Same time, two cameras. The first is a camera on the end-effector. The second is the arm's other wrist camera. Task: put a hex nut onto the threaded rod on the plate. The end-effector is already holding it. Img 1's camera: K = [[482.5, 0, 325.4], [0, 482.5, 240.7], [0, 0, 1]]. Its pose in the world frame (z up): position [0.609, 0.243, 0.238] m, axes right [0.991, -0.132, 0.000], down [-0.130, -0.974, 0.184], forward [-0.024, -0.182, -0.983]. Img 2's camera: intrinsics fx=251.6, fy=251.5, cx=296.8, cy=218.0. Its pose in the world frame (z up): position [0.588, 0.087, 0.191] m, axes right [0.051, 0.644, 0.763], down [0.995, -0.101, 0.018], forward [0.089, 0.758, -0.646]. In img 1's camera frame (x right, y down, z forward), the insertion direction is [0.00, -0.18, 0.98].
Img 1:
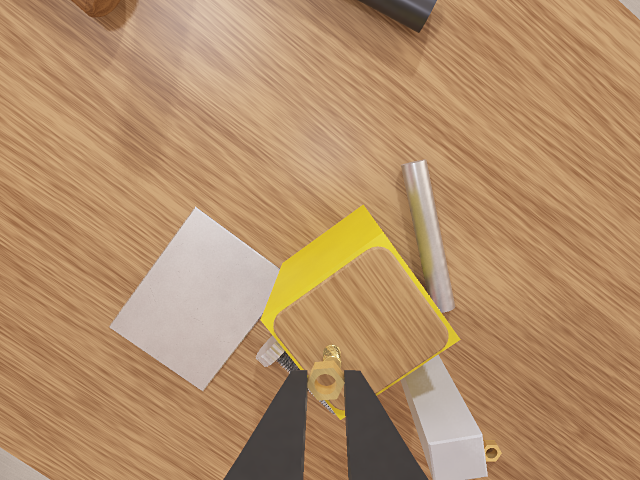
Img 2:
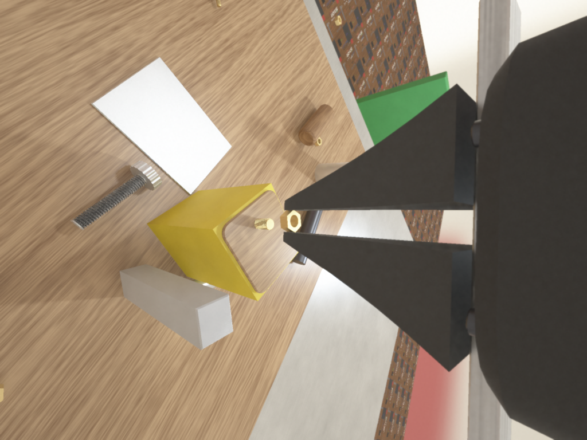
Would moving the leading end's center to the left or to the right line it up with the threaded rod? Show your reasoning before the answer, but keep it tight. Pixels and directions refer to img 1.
Leading end at (326, 376), threaded rod at (332, 364)
Gap along the axis ≈ 10.3 mm
Pushed straight on, it lands at (326, 361)
Its miss has a component of 5.8 px to the left
Scale that way ≈ 3.16 px/mm
Offset = 5.8 / 3.16 = 1.8 mm
=> Right
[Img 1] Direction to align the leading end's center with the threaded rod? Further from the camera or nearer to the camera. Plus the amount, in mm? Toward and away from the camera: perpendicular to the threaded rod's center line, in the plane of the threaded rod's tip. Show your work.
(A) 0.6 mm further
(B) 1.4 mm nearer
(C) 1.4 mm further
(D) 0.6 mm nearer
Img 1: leading end at (326, 376), threaded rod at (332, 364)
Img 2: leading end at (286, 221), threaded rod at (270, 224)
Let g be the gap along the axis, d the offset away from img 1's camera, and s the offset to the right in img 1
s ≈ -1.8 mm
In img 1 it looks 3.1 mm out along the axis: 0.42 g + 0.91 d + 0.01 s = 3.1
In img 2 it looks 8.1 mm out along the axis: 0.69 g - 0.72 d + 0.03 s = 8.1
Solving: g = 10.4 mm, d = -1.4 mm
=> C
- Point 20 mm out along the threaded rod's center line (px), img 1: (333, 396)
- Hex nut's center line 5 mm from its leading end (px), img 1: (325, 384)
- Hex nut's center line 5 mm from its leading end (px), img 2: (294, 221)
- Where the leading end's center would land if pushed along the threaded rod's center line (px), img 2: (272, 220)
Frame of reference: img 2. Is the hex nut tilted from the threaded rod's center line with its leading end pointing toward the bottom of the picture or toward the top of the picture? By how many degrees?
Down, 3°
